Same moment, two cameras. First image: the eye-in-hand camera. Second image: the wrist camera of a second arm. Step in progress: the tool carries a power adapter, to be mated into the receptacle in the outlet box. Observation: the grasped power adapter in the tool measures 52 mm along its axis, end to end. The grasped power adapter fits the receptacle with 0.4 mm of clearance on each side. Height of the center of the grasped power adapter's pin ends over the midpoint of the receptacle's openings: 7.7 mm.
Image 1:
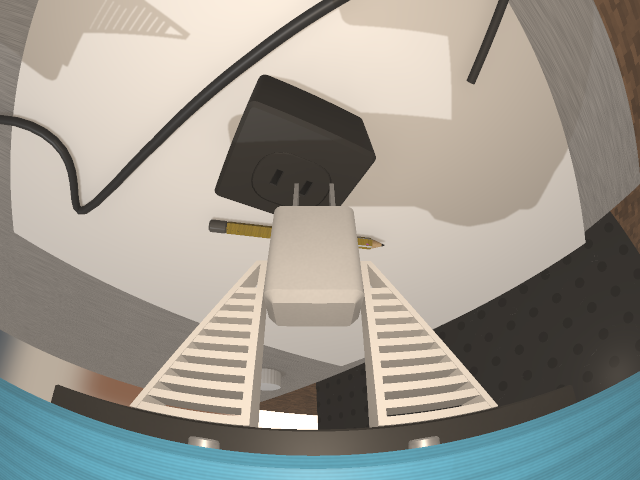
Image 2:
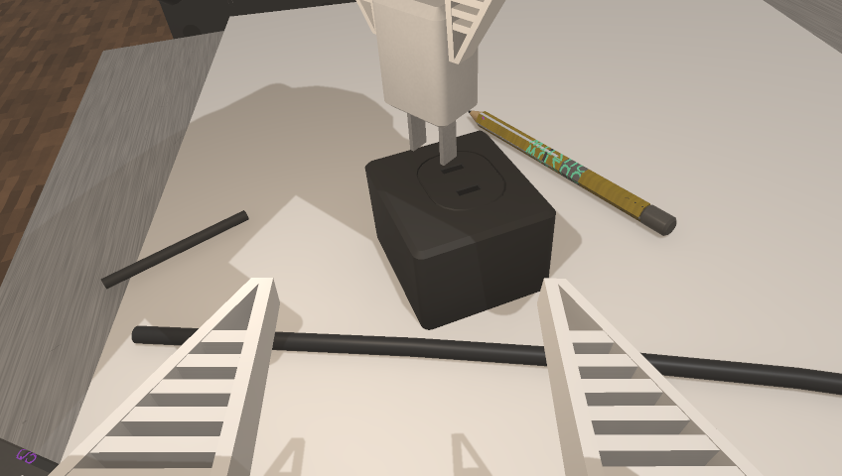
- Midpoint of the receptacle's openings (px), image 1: (291, 183)
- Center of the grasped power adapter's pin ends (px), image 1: (314, 189)
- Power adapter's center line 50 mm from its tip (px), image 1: (313, 309)
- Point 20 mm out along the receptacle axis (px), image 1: (289, 218)
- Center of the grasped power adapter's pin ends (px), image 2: (433, 153)
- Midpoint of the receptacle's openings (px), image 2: (460, 178)
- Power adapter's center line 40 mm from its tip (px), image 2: (426, 33)
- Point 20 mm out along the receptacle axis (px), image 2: (458, 125)
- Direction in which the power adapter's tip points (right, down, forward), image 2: [0.06, 0.71, 0.70]
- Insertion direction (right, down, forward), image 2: [0.08, 0.73, 0.68]
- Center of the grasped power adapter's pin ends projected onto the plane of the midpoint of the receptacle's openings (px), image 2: (434, 173)
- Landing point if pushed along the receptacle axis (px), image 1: (313, 177)
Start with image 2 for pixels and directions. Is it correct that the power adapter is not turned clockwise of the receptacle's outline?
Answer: Yes
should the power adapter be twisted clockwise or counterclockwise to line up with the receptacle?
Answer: clockwise
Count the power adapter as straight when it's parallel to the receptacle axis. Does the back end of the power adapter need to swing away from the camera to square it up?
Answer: Yes
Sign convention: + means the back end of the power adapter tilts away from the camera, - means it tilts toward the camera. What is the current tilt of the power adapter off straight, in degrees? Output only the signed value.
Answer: -2
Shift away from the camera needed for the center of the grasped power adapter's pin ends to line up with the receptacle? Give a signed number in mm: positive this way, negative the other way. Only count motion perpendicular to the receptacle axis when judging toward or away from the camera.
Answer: -3.9
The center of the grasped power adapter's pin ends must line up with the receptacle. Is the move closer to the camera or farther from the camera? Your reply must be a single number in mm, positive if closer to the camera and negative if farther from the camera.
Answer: 3.9
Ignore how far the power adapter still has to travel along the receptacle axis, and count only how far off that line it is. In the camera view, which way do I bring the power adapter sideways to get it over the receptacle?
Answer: To the right
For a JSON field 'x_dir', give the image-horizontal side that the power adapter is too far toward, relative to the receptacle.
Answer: left
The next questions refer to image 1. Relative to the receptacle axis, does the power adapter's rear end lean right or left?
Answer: Left
